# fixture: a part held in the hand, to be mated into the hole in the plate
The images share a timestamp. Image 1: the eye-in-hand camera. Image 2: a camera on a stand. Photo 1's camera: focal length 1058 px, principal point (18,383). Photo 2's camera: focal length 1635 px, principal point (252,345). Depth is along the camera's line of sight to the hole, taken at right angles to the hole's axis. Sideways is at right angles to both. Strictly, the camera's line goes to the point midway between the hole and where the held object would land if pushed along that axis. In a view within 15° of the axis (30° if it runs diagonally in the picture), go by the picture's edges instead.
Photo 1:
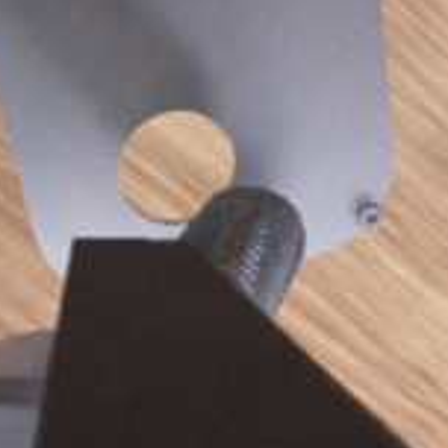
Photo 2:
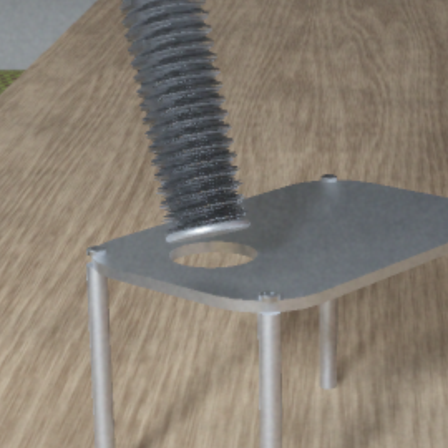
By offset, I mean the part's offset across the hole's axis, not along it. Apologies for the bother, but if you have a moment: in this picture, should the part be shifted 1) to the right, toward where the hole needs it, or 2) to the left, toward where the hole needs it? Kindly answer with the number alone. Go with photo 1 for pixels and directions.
2
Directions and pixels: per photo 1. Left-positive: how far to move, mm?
7 mm
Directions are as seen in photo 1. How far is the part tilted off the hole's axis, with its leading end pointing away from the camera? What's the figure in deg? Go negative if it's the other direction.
11.3
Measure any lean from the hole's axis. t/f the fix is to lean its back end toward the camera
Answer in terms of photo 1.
false
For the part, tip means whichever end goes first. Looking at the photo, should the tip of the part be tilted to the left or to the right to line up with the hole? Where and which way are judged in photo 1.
To the left.
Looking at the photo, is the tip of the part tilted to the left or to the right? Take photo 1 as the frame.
To the right.
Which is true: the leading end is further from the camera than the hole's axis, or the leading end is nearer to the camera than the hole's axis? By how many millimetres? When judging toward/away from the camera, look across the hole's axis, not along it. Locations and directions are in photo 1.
14 mm further
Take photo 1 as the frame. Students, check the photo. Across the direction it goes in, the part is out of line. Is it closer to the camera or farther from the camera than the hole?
Farther
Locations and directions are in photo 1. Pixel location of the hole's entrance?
(176,169)
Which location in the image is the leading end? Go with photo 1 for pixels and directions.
(250,237)
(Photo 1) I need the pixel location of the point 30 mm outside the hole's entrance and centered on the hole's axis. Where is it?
(198,231)
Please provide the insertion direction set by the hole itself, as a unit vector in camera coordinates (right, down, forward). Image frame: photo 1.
[0.02, -0.49, 0.87]
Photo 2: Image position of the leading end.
(208,234)
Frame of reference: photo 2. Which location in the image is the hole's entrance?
(213,254)
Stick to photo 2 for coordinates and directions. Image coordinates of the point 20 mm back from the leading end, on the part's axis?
(191,147)
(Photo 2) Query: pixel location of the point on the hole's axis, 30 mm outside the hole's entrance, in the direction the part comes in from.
(210,128)
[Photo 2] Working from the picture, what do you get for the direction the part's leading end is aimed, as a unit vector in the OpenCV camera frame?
[0.20, 0.98, 0.02]
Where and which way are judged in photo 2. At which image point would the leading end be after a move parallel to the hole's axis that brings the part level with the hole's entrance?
(209,274)
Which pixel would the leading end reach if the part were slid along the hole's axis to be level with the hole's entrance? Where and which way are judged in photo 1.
(242,218)
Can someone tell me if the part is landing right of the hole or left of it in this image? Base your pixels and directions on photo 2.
It's landing left of it.
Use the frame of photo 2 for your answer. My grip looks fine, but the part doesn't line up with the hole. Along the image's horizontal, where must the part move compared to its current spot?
To the right of it.
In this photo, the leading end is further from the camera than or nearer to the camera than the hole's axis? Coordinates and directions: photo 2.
Nearer
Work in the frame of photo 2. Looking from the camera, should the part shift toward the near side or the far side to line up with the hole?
Far side
